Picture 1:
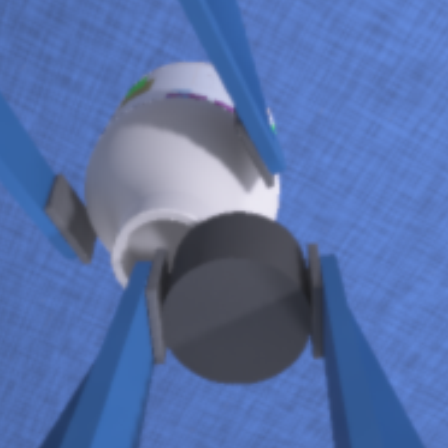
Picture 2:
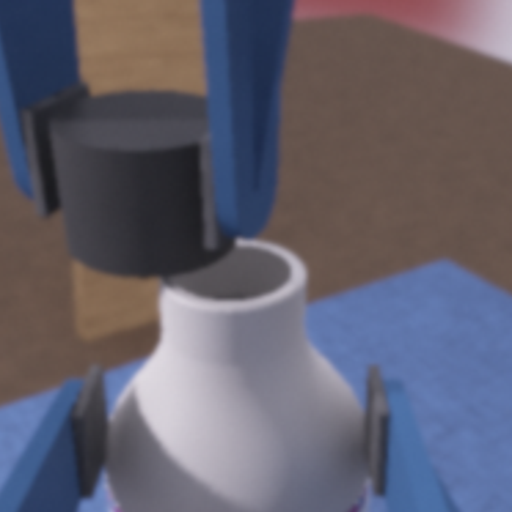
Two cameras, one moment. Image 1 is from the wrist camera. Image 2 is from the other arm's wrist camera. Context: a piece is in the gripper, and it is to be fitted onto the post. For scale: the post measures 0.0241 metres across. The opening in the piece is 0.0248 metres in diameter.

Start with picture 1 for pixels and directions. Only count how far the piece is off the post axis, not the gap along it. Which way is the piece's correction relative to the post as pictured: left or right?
Left
